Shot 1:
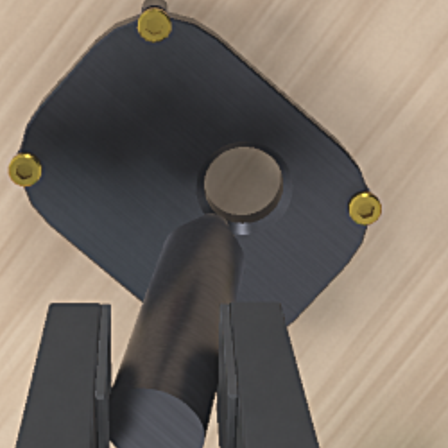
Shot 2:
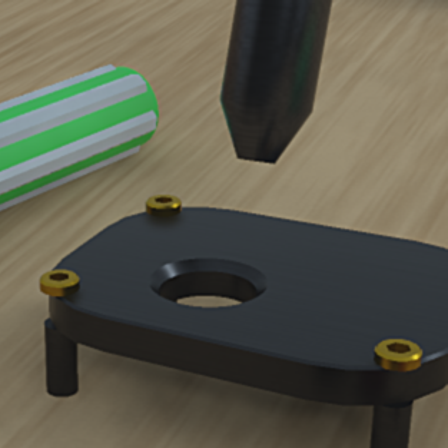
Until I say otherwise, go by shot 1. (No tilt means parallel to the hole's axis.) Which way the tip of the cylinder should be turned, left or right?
It should be turned to the left.
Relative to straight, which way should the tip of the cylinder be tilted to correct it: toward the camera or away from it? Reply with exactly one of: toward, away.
away
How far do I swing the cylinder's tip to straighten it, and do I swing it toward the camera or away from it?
13°, away from the camera
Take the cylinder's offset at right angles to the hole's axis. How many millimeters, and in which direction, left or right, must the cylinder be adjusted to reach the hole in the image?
6.6 mm, right
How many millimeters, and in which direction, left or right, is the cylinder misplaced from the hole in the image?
6.6 mm, left
